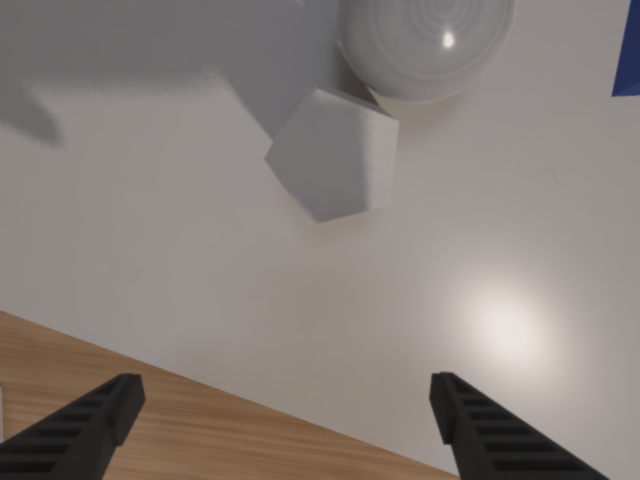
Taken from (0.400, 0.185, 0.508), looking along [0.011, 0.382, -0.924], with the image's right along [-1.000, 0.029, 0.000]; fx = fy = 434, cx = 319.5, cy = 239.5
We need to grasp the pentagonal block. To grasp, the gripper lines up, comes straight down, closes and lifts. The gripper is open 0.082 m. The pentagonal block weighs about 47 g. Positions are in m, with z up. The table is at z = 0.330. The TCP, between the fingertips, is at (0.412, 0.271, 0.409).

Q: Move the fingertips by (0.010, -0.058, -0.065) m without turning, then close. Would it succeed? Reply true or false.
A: false

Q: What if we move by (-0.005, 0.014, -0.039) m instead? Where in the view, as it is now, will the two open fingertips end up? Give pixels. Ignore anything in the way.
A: (201, 344) and (416, 343)
